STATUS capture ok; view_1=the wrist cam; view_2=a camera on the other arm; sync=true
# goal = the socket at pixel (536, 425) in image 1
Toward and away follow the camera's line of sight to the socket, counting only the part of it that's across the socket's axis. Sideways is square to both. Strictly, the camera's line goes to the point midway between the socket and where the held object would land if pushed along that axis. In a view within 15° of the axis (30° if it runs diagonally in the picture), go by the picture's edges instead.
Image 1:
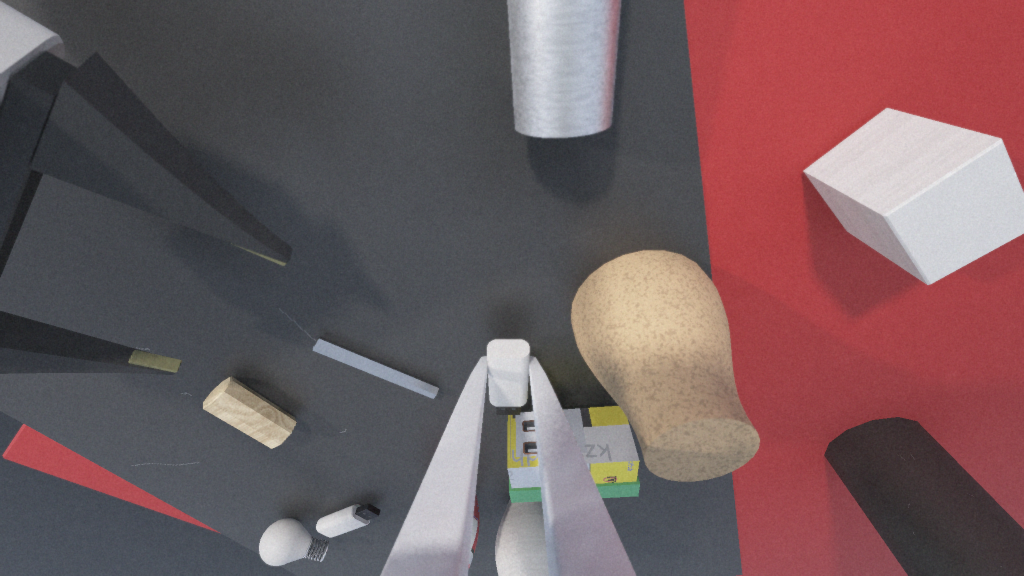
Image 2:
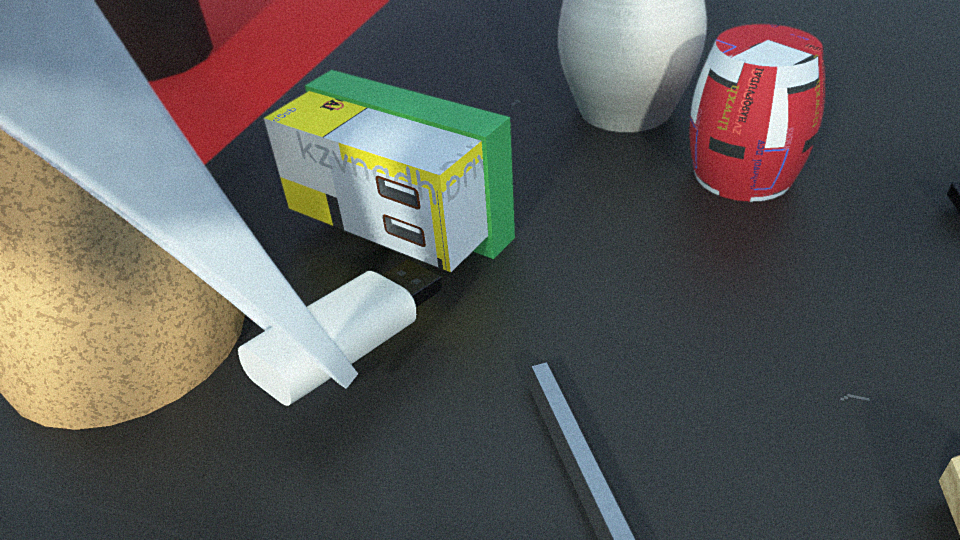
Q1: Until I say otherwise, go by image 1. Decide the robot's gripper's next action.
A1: Tilt the grasped USB connector's tail end 6° to the left and 7° further from the camera, pivoting on its tip. Shift the grasped USB connector 12.9 mm to the right and 4.7 mm nearer to the camera. Then slide it straight in.

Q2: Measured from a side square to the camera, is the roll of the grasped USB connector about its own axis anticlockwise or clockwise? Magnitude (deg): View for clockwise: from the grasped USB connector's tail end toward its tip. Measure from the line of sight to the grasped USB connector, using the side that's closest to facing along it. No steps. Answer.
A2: 0°
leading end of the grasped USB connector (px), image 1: (508, 411)
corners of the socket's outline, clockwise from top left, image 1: (523, 422), (548, 420), (548, 429), (523, 430)
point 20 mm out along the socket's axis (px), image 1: (533, 400)
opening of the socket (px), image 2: (403, 230)
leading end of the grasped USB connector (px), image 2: (425, 274)
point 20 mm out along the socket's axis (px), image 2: (354, 272)
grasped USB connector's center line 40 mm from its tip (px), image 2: (300, 353)
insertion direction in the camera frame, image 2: [0.55, -0.56, 0.61]
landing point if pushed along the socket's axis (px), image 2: (445, 255)
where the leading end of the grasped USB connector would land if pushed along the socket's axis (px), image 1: (510, 421)
